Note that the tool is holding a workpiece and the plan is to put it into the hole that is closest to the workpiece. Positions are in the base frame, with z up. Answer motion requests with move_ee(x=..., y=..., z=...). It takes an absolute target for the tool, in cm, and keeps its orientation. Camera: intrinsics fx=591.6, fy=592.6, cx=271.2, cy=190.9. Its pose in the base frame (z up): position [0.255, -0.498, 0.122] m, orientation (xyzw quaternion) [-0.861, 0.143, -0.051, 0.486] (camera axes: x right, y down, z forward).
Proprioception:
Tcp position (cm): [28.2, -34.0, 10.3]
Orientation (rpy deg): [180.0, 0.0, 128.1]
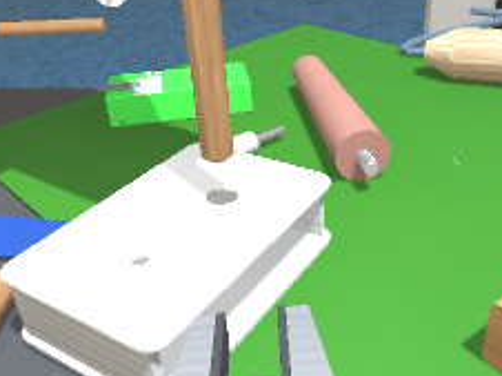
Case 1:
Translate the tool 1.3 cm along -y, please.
move_ee(x=28.2, y=-35.3, z=10.3)
